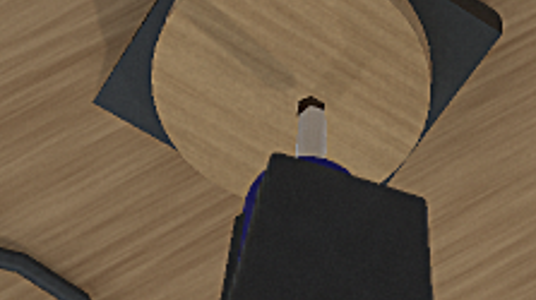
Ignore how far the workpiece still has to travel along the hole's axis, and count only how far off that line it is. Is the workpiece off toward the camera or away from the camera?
toward the camera

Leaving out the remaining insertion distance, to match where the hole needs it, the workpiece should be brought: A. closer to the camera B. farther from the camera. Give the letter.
B

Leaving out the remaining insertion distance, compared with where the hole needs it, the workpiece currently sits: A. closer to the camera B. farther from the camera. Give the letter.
A

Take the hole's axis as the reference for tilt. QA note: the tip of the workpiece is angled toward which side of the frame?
Left

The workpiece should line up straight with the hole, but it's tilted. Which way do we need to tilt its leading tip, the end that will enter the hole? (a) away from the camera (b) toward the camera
b

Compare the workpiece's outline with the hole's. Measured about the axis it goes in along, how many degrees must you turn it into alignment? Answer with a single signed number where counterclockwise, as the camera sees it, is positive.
-14 degrees
